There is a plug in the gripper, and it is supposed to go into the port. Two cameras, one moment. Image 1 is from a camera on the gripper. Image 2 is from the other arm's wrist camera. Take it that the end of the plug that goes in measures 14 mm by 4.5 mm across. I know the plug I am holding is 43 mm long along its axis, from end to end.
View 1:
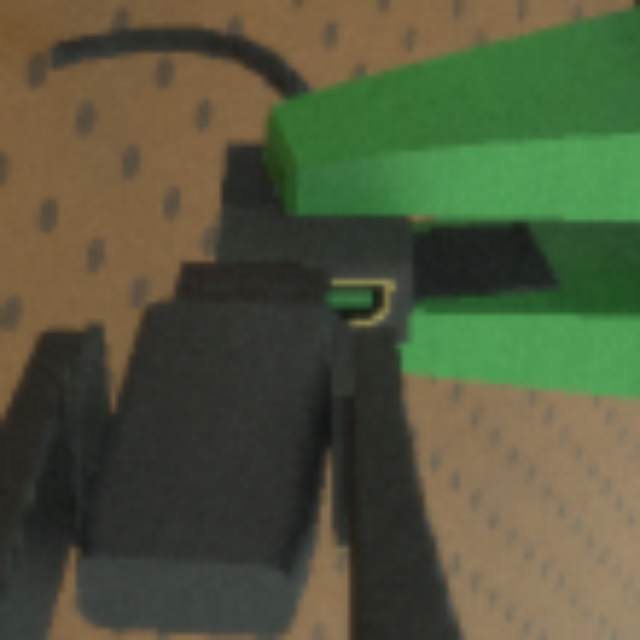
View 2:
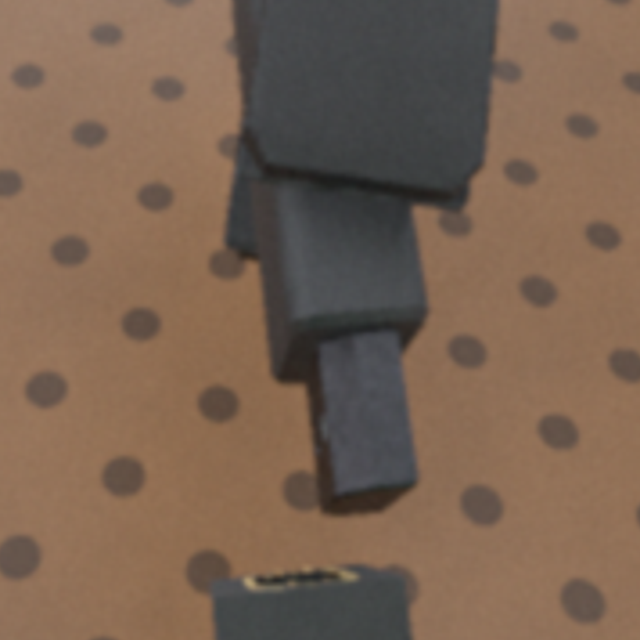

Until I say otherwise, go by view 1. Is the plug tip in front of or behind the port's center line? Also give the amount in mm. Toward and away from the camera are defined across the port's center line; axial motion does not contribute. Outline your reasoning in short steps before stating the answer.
View 1: leading end at [257, 281], port at [314, 303]
View 2: leading end at [365, 504], port at [295, 578]
Let g be the gap along the axis, d the offset away from view 1's camera, and s the offset to the right in view 1
s ≈ -5.6 mm
In view 1 it looks -1.9 mm out along the axis: 0.59 g + 0.81 d + 0.02 s = -1.9
In view 2 it looks 3.7 mm out along the axis: 1.0 g - 0.05 s = 3.7
Solving: g = 3.4 mm, d = -4.7 mm
So: In front, 4.7 mm
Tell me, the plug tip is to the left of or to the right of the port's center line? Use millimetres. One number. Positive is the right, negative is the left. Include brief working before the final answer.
Leading end at [257, 281], port at [314, 303]
Gap along the axis ≈ 3.4 mm
Pushed straight in, it lands at [258, 261]
Its miss has a component of 57.4 px to the left
Scale that way ≈ 10.33 px/mm
Offset = 57.4 / 10.33 = 5.6 mm
So: -5.6
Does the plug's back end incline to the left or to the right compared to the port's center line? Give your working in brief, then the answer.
Leading end at [257, 281]
30 mm back along its center line: [209, 488]
If it were straight, that would be at [244, 490]
The difference has a component of 34.8 px to the left
At about 11.99 px/mm, that's 34.8 / 11.99 = 2.9 mm
Its back end leans asin(2.9 / 30) = 6° that way, so its leading end points to the right
So: Left
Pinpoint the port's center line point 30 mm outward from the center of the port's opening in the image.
[308, 508]
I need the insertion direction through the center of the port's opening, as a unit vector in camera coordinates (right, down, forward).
[0.00, -0.58, 0.81]
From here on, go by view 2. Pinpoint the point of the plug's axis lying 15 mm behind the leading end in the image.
[333, 262]
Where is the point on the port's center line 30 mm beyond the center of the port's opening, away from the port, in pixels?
[241, 67]
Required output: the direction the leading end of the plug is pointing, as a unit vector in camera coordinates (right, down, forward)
[0.10, 0.90, -0.42]
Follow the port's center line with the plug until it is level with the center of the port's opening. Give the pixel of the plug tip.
[372, 565]
